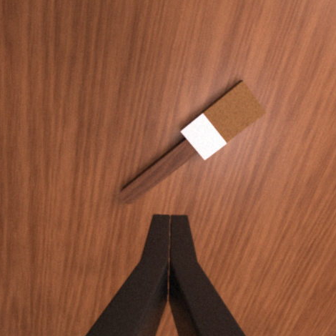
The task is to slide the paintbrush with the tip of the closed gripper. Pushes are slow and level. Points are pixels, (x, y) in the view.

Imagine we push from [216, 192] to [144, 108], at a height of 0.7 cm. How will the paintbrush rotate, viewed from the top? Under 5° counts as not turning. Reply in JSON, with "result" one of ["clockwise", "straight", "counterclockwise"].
{"result": "clockwise"}
